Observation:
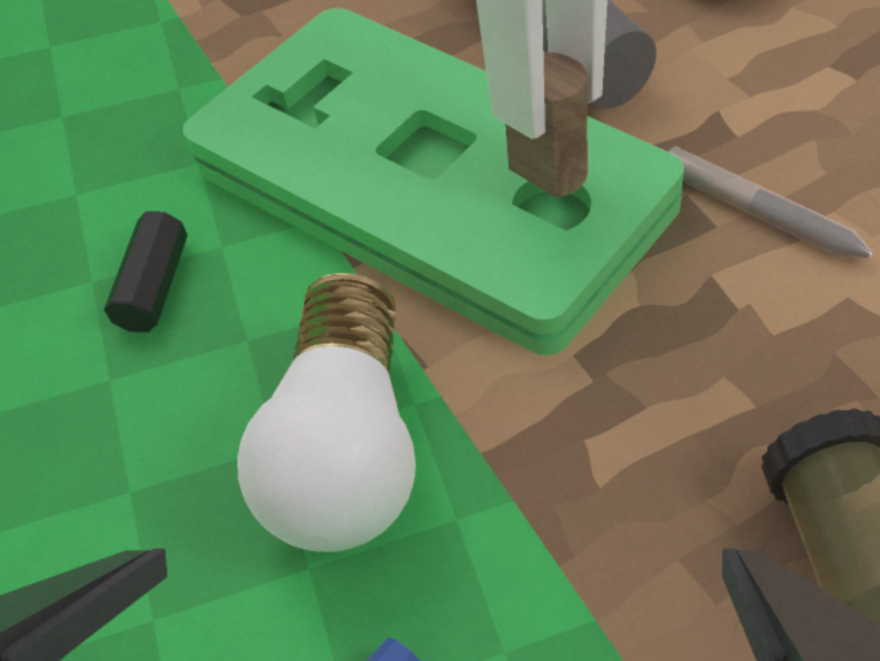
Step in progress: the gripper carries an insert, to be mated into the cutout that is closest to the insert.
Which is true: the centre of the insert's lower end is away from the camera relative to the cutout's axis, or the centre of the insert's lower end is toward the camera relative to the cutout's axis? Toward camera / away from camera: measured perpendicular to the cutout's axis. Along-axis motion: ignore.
away
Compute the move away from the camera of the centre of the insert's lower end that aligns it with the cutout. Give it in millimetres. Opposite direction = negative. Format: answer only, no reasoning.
-3.0
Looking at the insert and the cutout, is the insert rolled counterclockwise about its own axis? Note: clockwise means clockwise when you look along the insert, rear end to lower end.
no
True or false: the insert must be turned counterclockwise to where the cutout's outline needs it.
True
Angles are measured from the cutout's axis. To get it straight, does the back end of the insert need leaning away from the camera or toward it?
Toward the camera
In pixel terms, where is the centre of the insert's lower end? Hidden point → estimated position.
(547, 172)
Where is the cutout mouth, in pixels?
(551, 203)
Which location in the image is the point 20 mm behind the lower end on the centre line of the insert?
(545, 114)
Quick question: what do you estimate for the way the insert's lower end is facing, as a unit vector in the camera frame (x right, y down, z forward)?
[0.00, 0.61, 0.79]
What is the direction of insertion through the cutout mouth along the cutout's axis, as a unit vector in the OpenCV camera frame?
[0.00, 0.53, 0.85]
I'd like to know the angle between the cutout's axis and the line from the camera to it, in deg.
45
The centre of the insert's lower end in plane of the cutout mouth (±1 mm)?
no
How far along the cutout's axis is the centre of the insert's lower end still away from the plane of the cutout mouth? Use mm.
9.8 mm
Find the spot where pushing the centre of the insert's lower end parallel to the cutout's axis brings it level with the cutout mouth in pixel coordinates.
(549, 196)
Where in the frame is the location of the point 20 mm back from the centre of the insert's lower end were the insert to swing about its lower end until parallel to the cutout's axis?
(545, 119)
